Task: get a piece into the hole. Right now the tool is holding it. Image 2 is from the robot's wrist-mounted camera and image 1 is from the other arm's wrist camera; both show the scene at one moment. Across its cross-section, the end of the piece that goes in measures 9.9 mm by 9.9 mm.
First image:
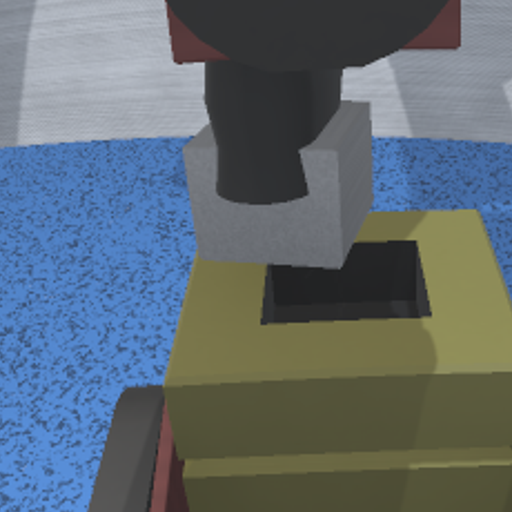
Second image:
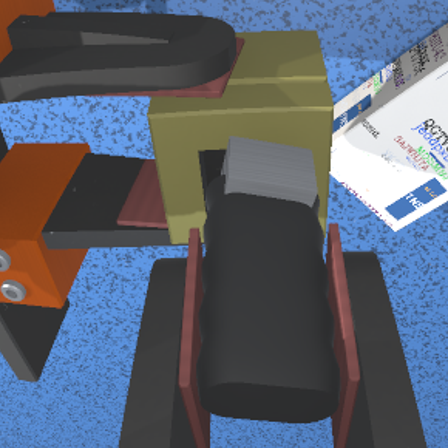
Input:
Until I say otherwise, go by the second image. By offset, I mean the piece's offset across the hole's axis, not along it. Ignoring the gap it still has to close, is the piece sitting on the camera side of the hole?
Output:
Yes

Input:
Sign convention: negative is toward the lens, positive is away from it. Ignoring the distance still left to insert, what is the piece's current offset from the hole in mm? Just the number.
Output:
-3.7

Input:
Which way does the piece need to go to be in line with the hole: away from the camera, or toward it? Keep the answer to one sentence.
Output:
It needs to go away from the camera.

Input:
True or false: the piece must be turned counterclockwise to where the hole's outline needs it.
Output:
True

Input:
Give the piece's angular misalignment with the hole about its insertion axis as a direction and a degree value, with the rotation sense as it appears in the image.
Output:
clockwise 14 deg

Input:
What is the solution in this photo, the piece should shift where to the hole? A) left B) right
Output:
A

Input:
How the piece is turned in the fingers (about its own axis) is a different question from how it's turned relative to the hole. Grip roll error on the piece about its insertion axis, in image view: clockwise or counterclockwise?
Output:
clockwise

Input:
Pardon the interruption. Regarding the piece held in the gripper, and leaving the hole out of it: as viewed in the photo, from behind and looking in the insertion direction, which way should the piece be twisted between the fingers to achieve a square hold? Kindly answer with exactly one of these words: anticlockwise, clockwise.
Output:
anticlockwise
